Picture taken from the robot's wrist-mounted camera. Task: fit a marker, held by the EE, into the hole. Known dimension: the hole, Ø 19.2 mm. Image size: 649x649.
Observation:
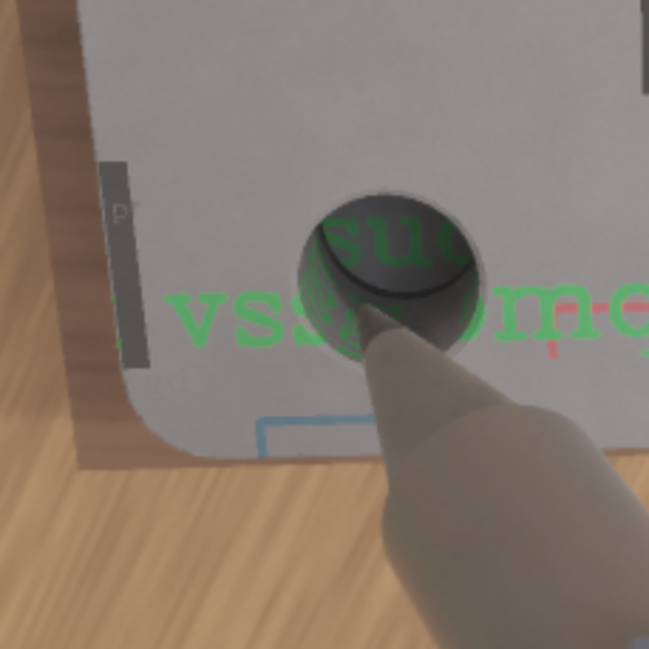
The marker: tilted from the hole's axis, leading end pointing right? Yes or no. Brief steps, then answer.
Leading end at (365, 313)
50 mm back along its center line: (546, 586)
If it were straight, that would be at (316, 526)
The difference has a component of 239.6 px right
At about 13.79 px/mm, that's 239.6 / 13.79 = 17.4 mm
Its tail end leans asin(17.4 / 50) = 20° that way, so its leading end points left
Answer: no
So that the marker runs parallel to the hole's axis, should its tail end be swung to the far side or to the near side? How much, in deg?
3 deg to the near side
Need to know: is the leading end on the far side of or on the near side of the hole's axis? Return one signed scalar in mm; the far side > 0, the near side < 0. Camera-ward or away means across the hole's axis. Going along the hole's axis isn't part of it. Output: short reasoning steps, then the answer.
Leading end at (365, 313), hole at (388, 285)
Gap along the axis ≈ 32.9 mm
Pushed straight in, it lands at (386, 217)
Its miss has a component of 65.4 px to the near side
Scale that way ≈ 9.18 px/mm
Offset = 65.4 / 9.18 = 7.1 mm
Answer: -7.1
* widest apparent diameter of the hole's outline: 184 px
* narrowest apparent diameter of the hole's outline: 172 px
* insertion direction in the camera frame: [-0.07, -0.43, 0.90]
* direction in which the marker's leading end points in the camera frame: [-0.39, -0.51, 0.77]
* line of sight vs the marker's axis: 29 deg
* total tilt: 21 deg
